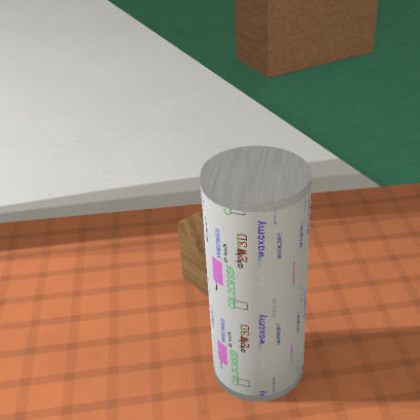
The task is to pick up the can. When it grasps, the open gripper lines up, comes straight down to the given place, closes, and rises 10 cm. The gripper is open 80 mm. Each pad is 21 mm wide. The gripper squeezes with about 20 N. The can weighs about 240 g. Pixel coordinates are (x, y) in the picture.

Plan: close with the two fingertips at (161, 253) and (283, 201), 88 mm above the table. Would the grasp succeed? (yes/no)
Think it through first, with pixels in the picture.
Way in: clear.
The fingers overlap it by 46 mm from their tips.
They meet a corner or a slope.
That's too steep for friction to hold.
Answer: no
